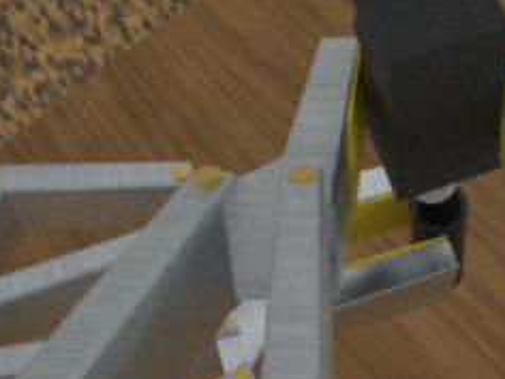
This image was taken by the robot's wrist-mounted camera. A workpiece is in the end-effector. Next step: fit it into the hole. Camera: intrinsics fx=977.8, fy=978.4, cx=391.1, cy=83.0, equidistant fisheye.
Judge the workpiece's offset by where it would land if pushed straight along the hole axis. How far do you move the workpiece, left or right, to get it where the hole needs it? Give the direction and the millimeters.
1.6 mm right
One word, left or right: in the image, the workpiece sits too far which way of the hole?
left
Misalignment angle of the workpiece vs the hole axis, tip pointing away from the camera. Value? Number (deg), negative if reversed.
0
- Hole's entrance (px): [438, 204]
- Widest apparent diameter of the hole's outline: 46 px
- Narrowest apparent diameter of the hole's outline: 41 px
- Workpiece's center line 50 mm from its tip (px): [431, 63]
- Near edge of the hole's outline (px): [438, 225]
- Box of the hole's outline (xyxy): [415, 184, 461, 225]
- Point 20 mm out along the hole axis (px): [438, 166]
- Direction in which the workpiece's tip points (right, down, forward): [0.04, 0.55, 0.83]
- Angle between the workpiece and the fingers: 61°
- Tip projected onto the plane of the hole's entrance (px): [432, 205]
